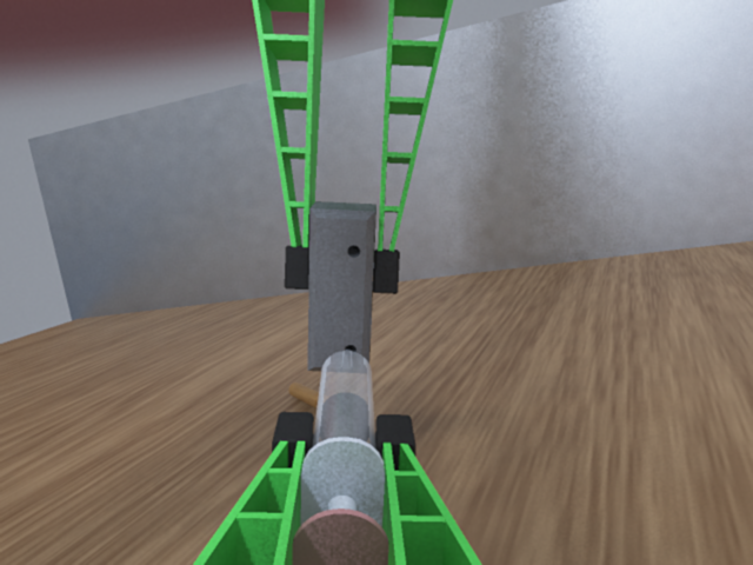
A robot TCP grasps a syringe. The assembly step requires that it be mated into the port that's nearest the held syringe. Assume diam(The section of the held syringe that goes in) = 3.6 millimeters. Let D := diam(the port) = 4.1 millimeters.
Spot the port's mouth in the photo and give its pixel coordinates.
(350, 350)
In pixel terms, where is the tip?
(347, 353)
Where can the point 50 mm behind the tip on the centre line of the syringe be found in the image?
(344, 426)
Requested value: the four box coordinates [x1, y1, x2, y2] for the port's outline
[344, 344, 356, 356]
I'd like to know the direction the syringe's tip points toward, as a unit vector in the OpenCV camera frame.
[-0.03, -0.27, 0.96]
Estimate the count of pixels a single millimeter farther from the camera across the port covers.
2.9
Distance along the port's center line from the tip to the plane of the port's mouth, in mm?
4 mm
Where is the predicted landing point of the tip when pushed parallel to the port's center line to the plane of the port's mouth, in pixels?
(348, 349)
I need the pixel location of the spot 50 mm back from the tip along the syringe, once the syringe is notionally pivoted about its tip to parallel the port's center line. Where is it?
(334, 425)
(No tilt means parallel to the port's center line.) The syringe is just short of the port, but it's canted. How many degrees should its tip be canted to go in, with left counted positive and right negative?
-3°
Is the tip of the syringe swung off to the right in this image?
No.
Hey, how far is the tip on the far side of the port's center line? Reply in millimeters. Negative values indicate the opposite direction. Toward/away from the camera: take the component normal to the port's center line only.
0
